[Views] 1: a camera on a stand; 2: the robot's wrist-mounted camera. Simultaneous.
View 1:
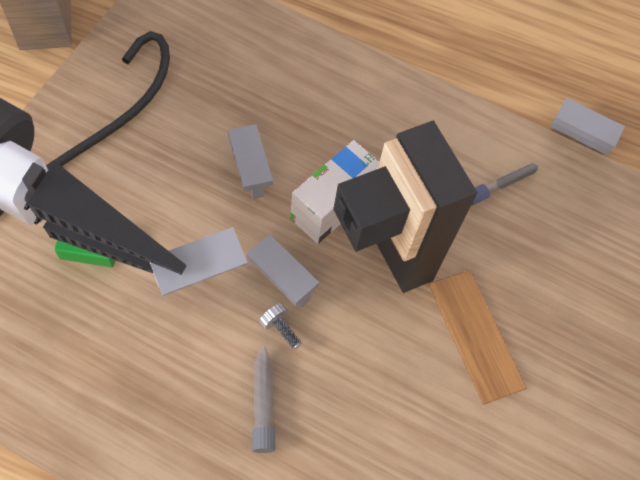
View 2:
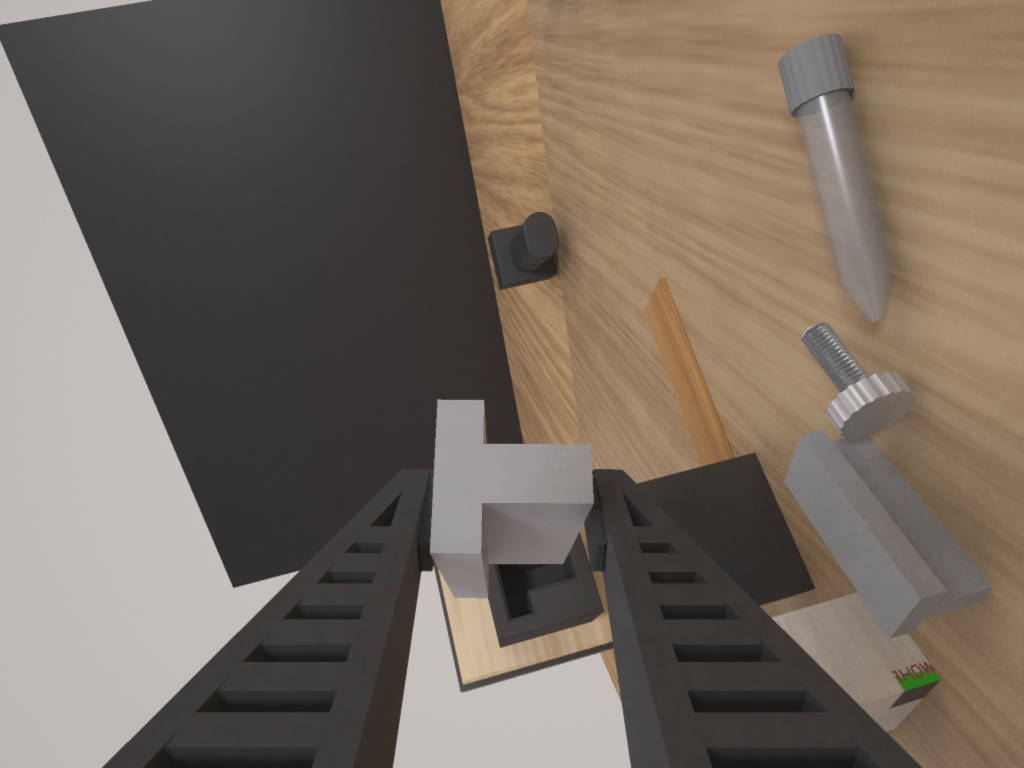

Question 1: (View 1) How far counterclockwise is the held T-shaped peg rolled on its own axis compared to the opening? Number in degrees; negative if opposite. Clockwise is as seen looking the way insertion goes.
-15
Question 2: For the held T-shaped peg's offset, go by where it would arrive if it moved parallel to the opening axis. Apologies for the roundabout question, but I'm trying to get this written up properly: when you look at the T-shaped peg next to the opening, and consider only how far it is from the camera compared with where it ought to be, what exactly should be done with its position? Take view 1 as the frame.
Move it farther from the camera
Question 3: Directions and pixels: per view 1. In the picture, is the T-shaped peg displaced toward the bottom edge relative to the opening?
No
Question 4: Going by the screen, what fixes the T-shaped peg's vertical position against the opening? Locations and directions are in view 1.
Bring it lower
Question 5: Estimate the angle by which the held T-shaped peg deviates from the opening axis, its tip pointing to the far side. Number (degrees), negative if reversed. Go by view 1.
0
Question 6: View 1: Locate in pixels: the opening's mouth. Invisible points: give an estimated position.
(346, 218)
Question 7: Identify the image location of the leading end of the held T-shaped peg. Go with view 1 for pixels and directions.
(238, 248)
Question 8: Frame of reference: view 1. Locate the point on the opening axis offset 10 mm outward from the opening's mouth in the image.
(331, 224)
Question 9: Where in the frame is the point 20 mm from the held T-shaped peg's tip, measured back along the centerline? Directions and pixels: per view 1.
(204, 261)
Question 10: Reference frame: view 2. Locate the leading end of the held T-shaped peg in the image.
(509, 542)
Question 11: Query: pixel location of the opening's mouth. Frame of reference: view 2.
(537, 571)
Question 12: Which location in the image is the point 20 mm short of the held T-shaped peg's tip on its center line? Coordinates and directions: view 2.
(510, 520)
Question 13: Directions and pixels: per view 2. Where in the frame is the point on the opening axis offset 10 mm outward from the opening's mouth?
(538, 565)
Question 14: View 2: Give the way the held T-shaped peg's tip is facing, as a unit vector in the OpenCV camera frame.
[-0.01, 0.41, 0.91]
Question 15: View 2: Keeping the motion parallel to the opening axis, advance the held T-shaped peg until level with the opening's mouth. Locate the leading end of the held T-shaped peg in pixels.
(508, 589)
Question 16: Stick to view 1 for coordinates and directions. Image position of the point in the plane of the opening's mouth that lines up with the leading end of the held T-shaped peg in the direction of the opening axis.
(345, 207)
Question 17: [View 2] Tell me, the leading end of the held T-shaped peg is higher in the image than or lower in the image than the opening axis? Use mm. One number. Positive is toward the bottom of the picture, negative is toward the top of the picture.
5.3
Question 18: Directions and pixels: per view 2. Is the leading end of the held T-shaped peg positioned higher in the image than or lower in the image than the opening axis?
Lower
